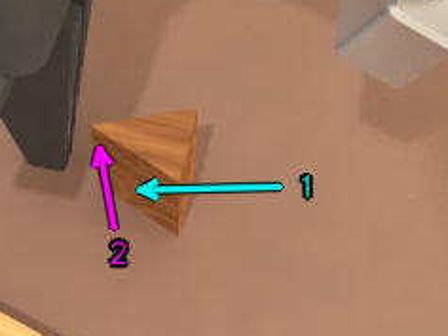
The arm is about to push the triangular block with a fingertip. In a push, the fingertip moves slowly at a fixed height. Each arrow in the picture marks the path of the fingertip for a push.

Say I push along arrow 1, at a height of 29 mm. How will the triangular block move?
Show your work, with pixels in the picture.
The push goes from (279, 186) to (140, 190).
In the picture, it goes mostly left.
The center of mass is at (156, 167). Projected to the push's height, it's at (156, 153).
The push's line passes below the center of mass.
Pushing left, below the center of mass, turns it clockwise.
Answer: It slides, and turns clockwise by about 55° (seen from above).
